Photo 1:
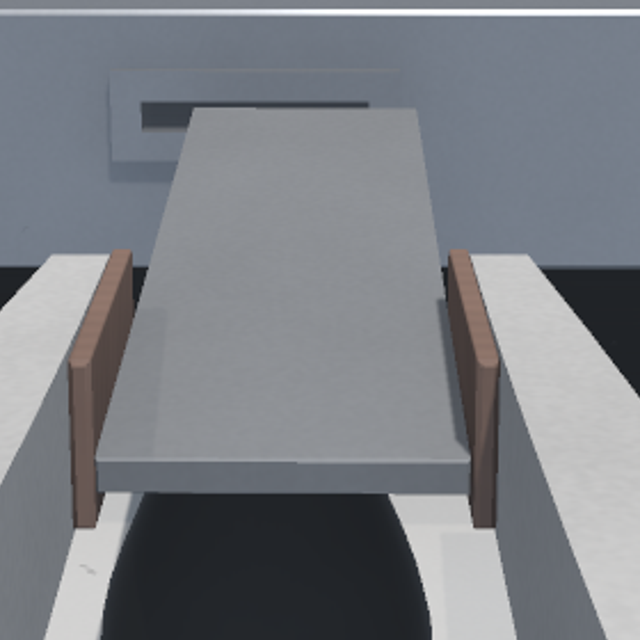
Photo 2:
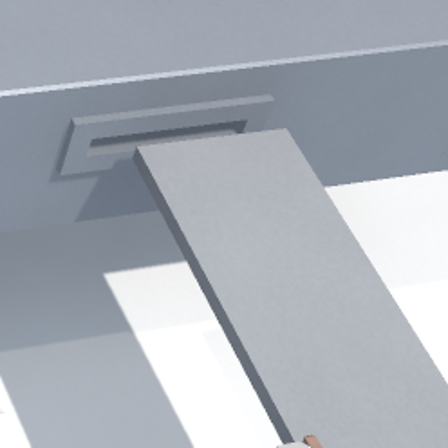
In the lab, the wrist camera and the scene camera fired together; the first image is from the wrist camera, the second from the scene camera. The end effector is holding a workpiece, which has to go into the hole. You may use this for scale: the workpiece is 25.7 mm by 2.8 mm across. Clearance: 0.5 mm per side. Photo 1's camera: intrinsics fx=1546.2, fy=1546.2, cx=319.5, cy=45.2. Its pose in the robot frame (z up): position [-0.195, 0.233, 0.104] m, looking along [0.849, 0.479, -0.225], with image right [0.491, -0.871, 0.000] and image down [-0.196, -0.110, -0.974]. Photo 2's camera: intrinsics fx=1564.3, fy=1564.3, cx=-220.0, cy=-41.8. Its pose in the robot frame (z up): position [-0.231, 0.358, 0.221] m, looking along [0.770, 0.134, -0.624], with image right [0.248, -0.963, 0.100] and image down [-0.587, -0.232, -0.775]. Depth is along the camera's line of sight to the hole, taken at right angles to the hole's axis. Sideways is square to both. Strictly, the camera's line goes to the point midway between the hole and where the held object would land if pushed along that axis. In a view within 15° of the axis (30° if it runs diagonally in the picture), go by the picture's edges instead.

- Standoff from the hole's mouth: 2.3 mm
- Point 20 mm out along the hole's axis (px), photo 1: [246, 168]
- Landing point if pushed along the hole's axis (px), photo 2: [202, 131]
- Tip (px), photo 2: [209, 142]
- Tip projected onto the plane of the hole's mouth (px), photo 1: [305, 113]
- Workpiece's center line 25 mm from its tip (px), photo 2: [285, 273]
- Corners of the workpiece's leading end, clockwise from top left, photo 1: [194, 107], [416, 107], [415, 130], [194, 129]
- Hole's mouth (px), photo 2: [167, 137]
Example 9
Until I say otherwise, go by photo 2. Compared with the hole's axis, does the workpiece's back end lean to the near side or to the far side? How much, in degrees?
2° to the far side
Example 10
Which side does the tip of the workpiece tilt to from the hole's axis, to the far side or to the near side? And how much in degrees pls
2° to the near side
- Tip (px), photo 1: [305, 118]
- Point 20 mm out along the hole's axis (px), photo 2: [227, 235]
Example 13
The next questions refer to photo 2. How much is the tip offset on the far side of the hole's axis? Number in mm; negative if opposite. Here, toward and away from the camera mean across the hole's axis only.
3.2
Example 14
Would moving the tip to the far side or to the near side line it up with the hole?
Near side
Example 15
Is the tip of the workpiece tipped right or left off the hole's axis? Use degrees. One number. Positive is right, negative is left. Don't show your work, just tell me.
2
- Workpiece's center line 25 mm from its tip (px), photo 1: [300, 198]
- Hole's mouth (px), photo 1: [254, 116]
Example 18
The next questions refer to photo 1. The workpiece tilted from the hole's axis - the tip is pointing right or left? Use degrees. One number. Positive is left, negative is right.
0
